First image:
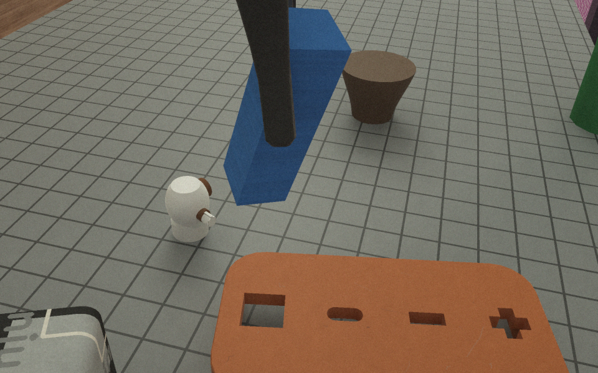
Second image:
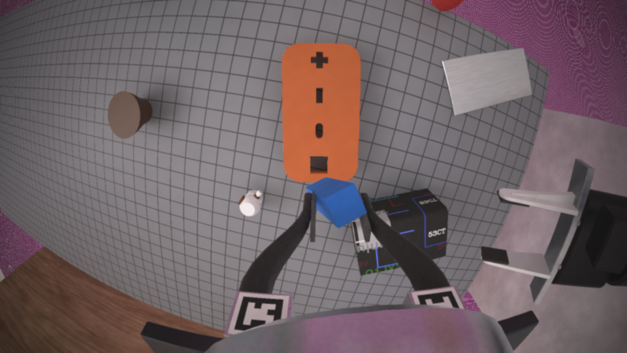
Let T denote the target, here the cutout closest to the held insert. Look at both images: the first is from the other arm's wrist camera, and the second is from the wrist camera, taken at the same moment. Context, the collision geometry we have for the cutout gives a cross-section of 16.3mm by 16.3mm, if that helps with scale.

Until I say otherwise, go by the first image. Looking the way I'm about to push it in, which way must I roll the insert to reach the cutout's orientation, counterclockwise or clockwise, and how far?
Clockwise, 24°.

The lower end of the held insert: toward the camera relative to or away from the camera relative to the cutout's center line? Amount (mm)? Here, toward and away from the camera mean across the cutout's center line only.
toward, 0.9 mm

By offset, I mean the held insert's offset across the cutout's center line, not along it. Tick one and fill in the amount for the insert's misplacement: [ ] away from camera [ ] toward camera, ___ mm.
Toward camera, 0.9 mm

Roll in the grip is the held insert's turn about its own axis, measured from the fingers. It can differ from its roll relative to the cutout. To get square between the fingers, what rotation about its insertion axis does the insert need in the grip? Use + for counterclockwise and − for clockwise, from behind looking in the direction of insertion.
-26°

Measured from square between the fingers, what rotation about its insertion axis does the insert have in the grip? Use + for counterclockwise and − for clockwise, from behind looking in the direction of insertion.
26°

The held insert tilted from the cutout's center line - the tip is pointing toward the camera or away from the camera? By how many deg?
away, 13°

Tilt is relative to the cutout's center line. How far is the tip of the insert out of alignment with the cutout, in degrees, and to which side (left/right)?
14 degrees, left

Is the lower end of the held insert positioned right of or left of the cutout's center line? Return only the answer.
left

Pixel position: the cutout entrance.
(263, 309)

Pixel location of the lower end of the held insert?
(253, 183)

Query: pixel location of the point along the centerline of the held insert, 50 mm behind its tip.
(299, 57)

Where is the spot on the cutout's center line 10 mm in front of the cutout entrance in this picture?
(262, 292)

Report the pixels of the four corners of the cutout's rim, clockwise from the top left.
(244, 292), (285, 294), (282, 327), (239, 325)

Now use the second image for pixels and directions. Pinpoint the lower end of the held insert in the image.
(320, 192)

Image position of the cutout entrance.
(318, 165)

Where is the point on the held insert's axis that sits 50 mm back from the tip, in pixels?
(341, 203)

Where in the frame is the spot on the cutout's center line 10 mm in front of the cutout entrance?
(319, 168)

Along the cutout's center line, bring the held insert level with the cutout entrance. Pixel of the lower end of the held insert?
(320, 167)

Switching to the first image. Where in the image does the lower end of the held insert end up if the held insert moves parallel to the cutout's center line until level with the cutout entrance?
(256, 311)

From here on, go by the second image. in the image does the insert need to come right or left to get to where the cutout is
left

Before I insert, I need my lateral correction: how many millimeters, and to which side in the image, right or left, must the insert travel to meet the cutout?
1.1 mm, left
